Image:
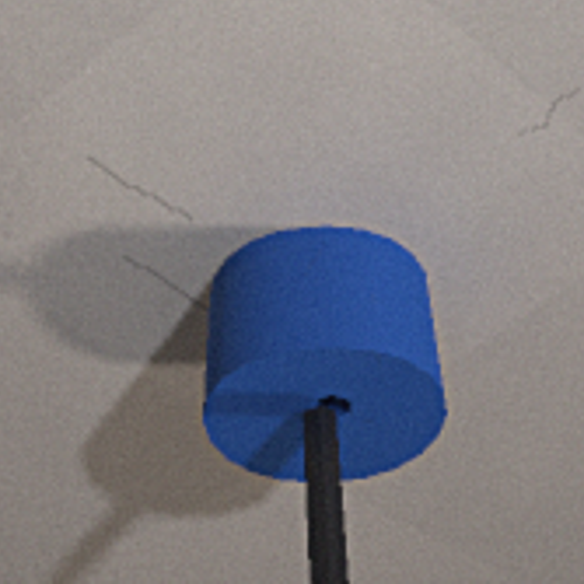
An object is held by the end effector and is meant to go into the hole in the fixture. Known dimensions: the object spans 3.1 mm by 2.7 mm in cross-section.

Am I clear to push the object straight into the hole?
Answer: No. Tilt the object's back end 2.2 deg away from the camera, pivoting on its leading end. Move the object 1.0 mm right and 0.7 mm away from the camera. Then slide it straight in.

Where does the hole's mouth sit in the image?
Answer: [330, 408]

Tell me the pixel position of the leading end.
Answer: [319, 415]

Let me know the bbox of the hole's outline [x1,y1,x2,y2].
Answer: [312, 396, 349, 420]

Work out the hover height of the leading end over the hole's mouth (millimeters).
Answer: 1.3 mm

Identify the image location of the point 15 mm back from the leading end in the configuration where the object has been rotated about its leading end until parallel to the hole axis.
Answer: [325, 558]

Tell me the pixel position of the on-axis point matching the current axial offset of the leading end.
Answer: [331, 419]

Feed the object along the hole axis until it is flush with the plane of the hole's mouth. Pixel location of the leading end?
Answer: [318, 404]
